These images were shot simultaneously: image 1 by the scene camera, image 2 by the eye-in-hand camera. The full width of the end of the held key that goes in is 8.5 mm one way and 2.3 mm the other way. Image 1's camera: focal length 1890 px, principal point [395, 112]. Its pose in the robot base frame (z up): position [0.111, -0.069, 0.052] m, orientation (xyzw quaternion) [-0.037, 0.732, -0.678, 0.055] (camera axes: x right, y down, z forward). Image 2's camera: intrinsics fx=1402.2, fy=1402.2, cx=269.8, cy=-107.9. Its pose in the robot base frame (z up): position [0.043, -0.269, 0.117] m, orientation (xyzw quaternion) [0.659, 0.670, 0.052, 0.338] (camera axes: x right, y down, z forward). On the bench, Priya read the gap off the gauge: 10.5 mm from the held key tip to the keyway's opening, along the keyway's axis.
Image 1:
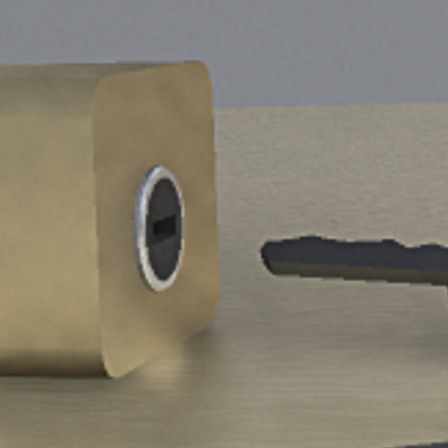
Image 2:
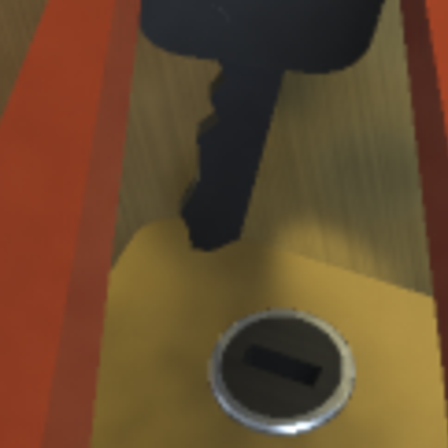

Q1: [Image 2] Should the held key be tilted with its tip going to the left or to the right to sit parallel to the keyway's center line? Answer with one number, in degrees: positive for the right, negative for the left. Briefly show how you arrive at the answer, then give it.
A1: Tip at [201, 242]
30 mm back along its center line: [243, 65]
If it were straight, that would be at [193, 51]
The difference has a component of 50.1 px to the right
At about 9.28 px/mm, that's 50.1 / 9.28 = 5.4 mm
Its rear end leans asin(5.4 / 30) = 10° that way, so its tip points to the left
=> 10
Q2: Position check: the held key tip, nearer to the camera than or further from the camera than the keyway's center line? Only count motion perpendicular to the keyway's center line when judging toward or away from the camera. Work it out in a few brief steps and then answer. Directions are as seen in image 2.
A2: Image 2: tip at [201, 242], keyway at [281, 365]
Image 1: tip at [265, 251], keyway at [164, 229]
Let g be the gap along the axis, d the offset away from image 2's camera, and s the offset to the right in image 2
s ≈ -9.4 mm
In image 2 it looks 13.9 mm out along the axis: 0.61 g + 0.79 d + 0.03 s = 13.9
In image 1 it looks 14.5 mm out along the axis: 0.94 g + 0.19 d - 0.3 s = 14.5
Solving: g = 10.4 mm, d = 9.9 mm
=> Further
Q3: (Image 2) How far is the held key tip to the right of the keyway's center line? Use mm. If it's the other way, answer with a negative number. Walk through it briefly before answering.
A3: Tip at [201, 242], keyway at [281, 365]
Gap along the axis ≈ 10.5 mm
Pushed straight in, it lands at [203, 301]
Its miss has a component of 77.3 px to the left
Scale that way ≈ 8.23 px/mm
Offset = 77.3 / 8.23 = 9.4 mm
=> -9.4
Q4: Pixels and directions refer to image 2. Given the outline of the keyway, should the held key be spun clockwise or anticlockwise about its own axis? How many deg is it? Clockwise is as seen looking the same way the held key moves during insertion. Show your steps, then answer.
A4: Across its tip, its midline runs from [190, 241] to [211, 244]
Matched to the keyway, that would run from [191, 238] to [210, 247]
So it's rolled about 23° anticlockwise
=> Clockwise, 23 degrees
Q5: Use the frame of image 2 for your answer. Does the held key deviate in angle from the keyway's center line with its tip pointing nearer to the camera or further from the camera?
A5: Further
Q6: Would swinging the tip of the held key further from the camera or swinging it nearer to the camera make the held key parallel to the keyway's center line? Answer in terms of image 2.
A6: Nearer
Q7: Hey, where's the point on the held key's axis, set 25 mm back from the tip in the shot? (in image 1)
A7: [423, 260]
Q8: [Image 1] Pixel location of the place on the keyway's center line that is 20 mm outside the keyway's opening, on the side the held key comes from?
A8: [302, 229]
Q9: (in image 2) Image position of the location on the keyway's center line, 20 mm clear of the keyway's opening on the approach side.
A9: [282, 249]
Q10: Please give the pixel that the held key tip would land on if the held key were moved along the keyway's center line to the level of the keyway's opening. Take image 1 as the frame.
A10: [195, 251]
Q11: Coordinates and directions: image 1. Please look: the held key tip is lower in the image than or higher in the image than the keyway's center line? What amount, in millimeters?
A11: Lower, 3.2 mm
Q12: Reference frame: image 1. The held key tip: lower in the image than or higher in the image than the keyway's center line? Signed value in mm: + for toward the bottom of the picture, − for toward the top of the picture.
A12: 3.2
